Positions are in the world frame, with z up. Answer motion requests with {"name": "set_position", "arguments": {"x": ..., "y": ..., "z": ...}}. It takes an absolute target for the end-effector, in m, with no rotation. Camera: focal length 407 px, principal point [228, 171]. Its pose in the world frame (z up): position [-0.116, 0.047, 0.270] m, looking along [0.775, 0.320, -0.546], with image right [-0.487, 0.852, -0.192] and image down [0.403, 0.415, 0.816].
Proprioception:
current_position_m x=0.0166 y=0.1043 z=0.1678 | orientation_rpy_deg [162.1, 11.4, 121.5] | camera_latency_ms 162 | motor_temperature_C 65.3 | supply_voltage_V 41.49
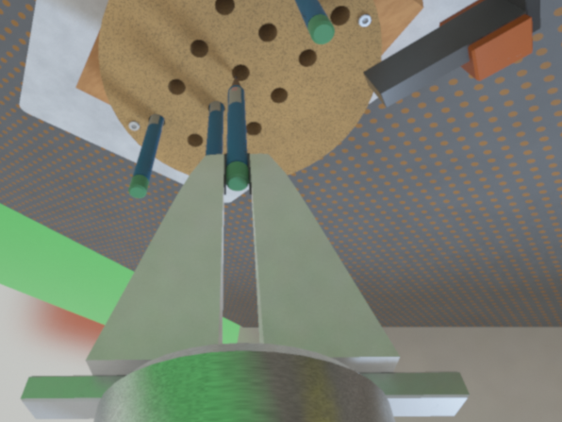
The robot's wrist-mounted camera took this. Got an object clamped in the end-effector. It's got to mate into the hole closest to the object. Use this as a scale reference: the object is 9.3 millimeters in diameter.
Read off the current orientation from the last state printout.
[162.1, 11.4, 121.5]
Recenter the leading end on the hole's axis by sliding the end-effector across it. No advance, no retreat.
{"name": "set_position", "arguments": {"x": 0.0139, "y": 0.1058, "z": 0.1668}}
